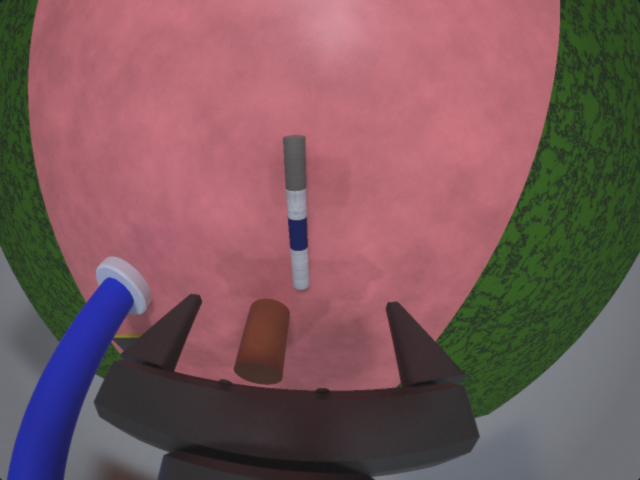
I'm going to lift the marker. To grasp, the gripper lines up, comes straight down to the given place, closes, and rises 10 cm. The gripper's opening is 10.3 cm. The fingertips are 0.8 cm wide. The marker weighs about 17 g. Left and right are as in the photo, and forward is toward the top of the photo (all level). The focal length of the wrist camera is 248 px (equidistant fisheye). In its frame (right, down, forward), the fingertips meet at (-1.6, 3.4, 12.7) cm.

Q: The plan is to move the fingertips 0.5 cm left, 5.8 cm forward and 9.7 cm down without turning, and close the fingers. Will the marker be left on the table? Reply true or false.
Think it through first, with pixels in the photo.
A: Open fingertips: (229, 153) and (362, 153)
Their height above the table: 0.4 cm
Way in: clear.
The fingers overlap it by 1.3 cm from their tips.
Width at the pads: 1.5 cm
Once gripped, the pads press on it head-on.
Weight: about 17 g
Center of mass: (297, 221), 5.8 cm horizontally from the middle of where it's gripped
The pads can hold that.
Answer: false
